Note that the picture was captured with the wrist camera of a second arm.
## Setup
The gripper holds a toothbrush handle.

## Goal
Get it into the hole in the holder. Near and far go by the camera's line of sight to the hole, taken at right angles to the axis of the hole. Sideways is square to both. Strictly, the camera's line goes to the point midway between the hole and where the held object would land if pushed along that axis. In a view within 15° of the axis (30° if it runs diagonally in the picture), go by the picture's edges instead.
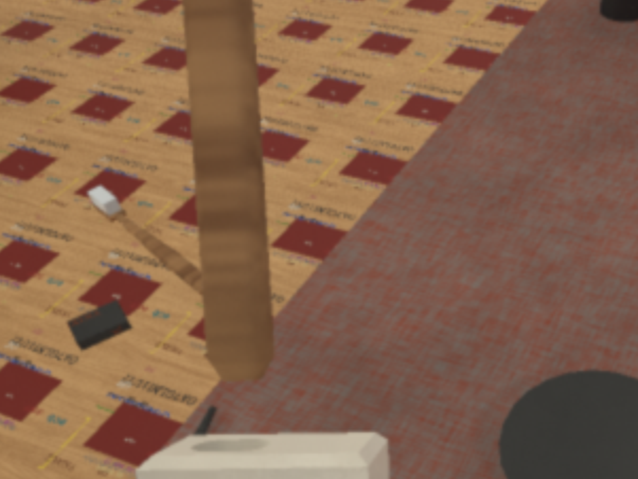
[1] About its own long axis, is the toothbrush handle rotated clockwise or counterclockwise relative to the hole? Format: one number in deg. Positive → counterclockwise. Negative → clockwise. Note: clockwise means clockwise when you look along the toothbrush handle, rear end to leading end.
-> -3

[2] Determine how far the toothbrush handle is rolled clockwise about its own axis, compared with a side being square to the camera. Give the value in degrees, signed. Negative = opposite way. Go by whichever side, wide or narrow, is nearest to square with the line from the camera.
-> 23

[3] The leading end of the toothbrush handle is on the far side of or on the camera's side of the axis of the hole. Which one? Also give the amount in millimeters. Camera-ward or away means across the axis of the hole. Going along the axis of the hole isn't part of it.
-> far side, 8 mm

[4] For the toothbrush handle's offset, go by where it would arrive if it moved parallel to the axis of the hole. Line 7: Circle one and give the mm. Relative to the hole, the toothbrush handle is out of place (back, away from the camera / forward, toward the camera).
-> Back, away from the camera, 8 mm

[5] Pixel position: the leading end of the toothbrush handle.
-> [242, 379]

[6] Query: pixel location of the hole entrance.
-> [231, 445]

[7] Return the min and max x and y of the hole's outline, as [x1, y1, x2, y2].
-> [191, 439, 271, 451]

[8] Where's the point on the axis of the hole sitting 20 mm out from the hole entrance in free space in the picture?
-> [225, 322]

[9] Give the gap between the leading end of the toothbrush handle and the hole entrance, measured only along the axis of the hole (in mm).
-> 9 mm

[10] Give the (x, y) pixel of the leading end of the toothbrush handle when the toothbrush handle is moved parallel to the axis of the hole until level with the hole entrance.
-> [245, 433]

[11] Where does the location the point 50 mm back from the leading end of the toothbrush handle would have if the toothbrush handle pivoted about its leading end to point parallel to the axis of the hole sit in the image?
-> [226, 79]
